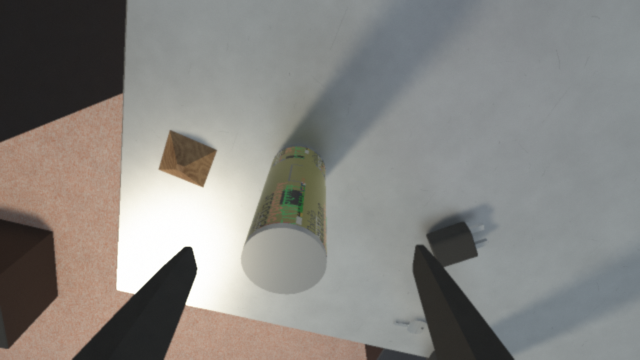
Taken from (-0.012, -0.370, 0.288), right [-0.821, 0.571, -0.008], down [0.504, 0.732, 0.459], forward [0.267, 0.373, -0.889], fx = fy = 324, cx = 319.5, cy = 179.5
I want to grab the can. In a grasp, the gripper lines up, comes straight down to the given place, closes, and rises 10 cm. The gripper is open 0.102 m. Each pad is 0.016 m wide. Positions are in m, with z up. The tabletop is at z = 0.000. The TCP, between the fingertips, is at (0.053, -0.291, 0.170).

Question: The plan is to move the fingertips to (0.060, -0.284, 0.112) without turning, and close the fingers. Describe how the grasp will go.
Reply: A finger catches its edge, and pushes it aside.

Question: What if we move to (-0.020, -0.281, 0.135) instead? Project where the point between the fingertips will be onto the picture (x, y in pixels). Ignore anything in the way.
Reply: (434, 161)

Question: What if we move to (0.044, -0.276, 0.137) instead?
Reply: (335, 227)

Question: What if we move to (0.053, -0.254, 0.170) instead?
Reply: (347, 304)

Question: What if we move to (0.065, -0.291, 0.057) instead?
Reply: (298, 167)
